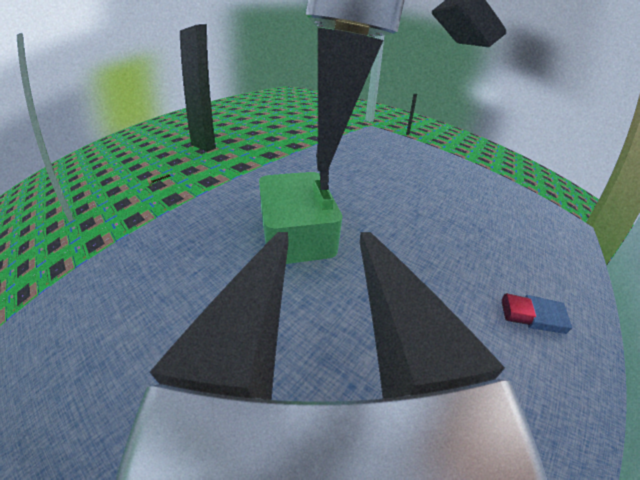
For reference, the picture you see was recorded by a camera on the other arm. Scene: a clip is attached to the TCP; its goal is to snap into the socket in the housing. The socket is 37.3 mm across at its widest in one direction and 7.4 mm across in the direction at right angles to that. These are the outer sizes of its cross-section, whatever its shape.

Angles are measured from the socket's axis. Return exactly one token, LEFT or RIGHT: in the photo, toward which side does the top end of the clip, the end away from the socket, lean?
LEFT
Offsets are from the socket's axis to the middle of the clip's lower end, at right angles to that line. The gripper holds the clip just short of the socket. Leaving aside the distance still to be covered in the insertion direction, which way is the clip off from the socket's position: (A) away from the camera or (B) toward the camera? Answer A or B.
B
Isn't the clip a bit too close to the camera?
Yes
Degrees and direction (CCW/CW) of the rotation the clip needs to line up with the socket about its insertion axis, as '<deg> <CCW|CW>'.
16 CCW
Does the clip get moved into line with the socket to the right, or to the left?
left
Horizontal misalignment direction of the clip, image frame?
right
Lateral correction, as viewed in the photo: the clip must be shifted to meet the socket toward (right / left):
Left
